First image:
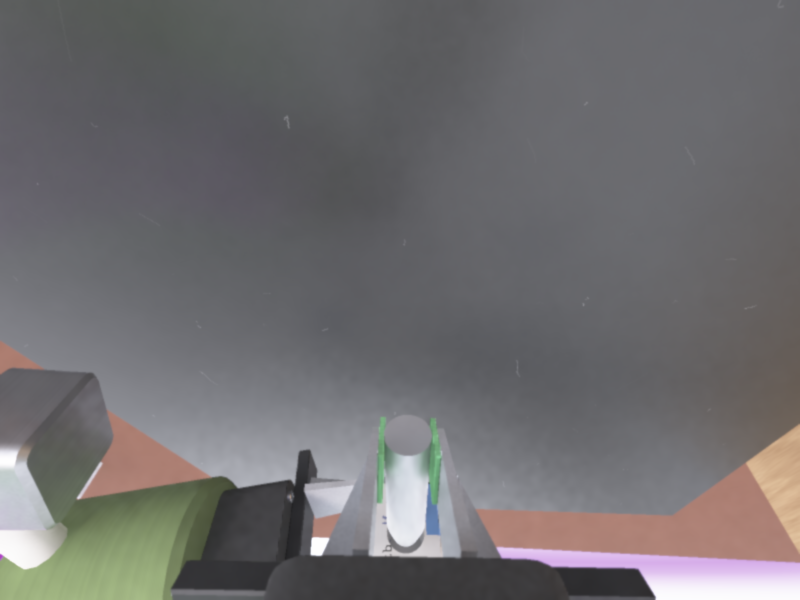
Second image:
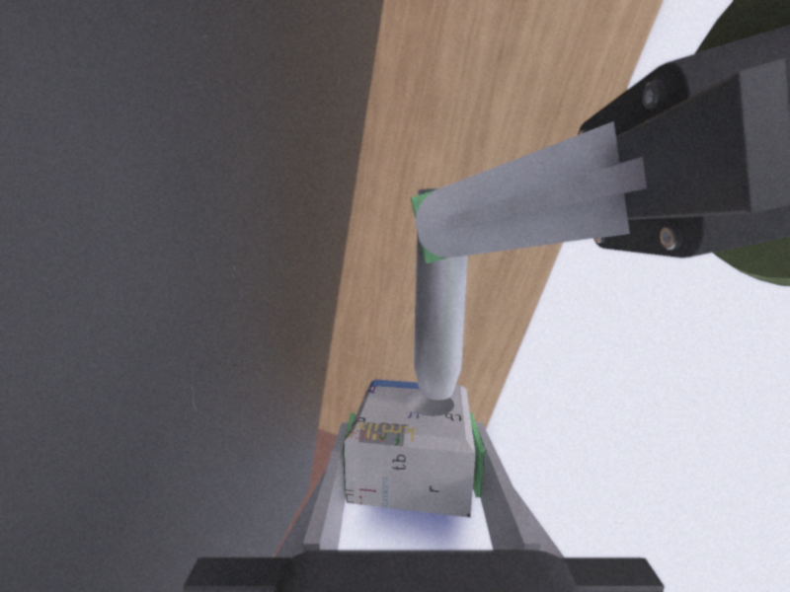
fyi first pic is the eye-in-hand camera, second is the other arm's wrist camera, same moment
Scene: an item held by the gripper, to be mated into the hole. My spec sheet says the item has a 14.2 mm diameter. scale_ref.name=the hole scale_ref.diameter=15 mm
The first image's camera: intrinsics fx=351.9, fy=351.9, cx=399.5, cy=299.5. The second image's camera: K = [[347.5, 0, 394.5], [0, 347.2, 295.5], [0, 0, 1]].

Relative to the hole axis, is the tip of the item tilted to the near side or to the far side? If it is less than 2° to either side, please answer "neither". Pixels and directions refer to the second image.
neither
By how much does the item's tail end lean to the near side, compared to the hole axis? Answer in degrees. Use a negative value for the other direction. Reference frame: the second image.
0
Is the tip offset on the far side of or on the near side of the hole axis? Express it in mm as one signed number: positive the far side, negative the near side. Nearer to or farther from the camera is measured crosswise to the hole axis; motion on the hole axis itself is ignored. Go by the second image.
-0.1
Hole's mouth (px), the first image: (405, 531)
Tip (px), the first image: (405, 532)
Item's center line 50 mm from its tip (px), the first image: (407, 452)
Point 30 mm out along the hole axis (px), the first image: (406, 489)
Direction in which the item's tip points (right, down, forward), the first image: [0.00, 0.84, 0.54]
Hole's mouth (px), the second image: (429, 402)
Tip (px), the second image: (436, 391)
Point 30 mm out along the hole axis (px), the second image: (433, 308)
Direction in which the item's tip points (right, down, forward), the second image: [-0.01, 0.98, 0.22]
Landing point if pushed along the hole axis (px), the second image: (435, 403)
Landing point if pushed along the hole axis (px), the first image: (405, 537)
